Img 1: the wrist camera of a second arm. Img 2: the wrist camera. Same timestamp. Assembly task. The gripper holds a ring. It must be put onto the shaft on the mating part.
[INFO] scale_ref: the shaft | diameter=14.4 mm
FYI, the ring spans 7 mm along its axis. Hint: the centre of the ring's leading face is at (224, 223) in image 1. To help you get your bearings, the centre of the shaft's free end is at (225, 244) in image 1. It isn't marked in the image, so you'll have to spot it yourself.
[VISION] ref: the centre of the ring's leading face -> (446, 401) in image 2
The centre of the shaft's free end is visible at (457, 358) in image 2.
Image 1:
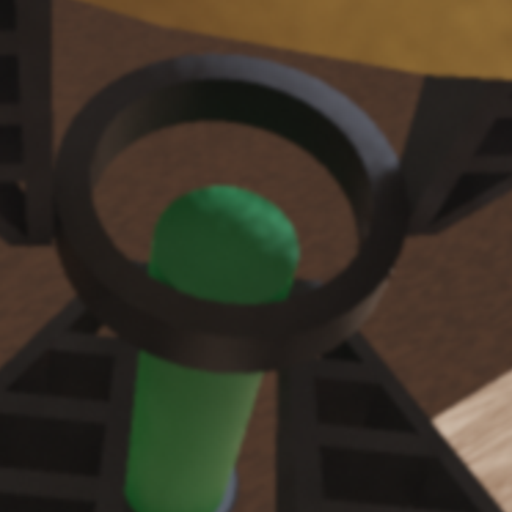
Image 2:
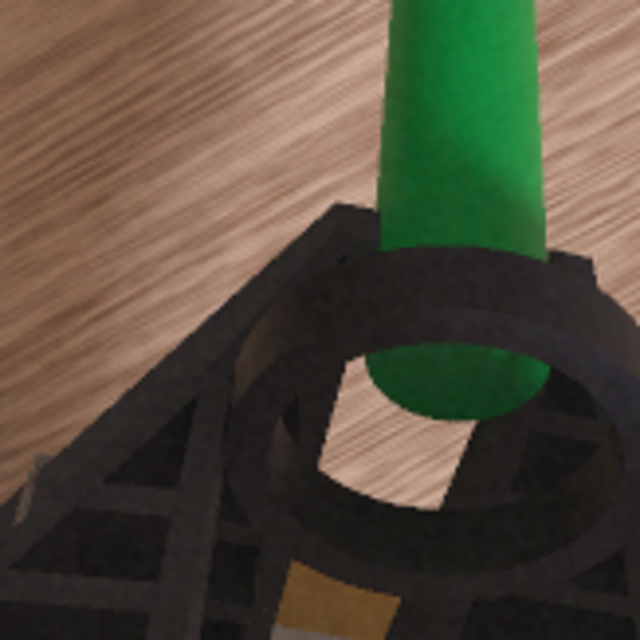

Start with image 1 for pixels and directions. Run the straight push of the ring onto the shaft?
Yes. It's lined up and straight, so push it straight on.
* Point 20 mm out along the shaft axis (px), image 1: (255, 110)
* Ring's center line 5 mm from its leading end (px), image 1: (231, 192)
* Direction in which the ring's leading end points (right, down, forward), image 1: [-0.11, 0.61, 0.78]
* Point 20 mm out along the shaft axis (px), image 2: (455, 570)
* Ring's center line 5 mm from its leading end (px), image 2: (446, 452)
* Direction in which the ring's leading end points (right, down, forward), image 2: [0.03, -0.67, 0.74]
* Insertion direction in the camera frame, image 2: [0.03, -0.67, 0.74]
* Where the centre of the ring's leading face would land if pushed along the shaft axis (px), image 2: (447, 362)
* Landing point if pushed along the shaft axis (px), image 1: (218, 248)

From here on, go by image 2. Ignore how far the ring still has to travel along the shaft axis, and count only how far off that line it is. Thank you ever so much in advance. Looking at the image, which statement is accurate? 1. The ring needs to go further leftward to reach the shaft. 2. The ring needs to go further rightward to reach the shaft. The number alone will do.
2

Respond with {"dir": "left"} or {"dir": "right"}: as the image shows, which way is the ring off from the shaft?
{"dir": "left"}
